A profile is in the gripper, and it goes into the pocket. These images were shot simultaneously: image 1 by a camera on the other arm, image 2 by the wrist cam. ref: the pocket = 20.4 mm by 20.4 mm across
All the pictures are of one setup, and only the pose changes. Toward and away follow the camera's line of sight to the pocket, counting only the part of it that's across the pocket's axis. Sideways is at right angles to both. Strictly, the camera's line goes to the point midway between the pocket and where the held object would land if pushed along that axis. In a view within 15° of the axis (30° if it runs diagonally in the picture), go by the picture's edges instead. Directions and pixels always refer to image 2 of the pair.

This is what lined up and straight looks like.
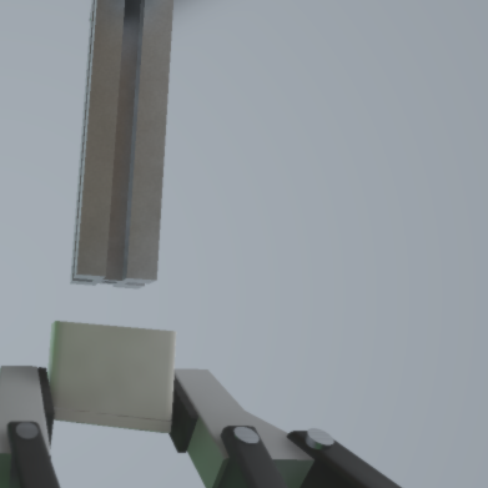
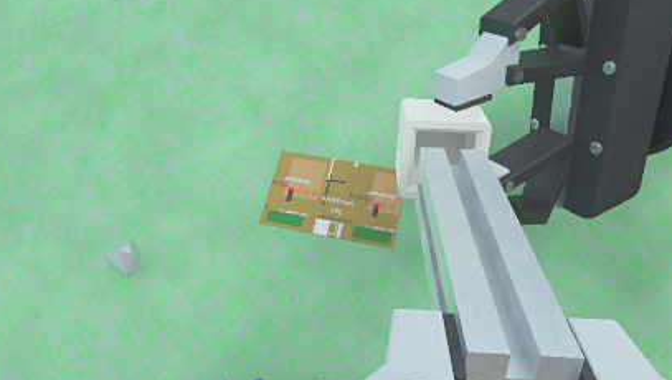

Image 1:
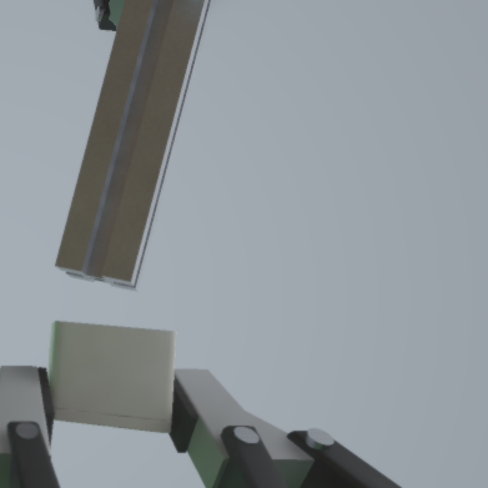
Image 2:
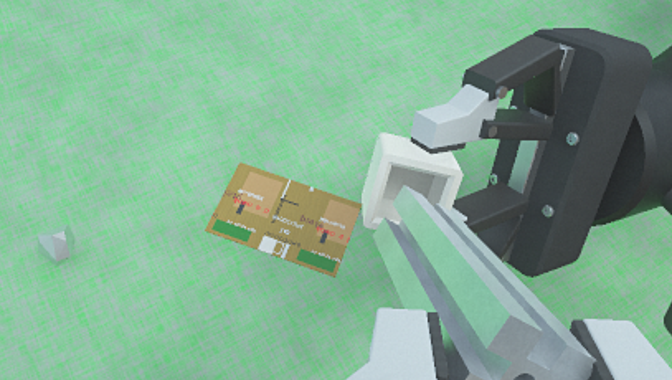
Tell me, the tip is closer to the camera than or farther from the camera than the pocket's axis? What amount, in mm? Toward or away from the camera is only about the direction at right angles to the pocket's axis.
2.7 mm farther
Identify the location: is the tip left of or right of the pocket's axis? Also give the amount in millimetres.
1.7 mm left
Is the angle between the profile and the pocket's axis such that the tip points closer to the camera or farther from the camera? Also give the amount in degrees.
7° farther
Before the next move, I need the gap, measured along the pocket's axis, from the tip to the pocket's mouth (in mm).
13.1
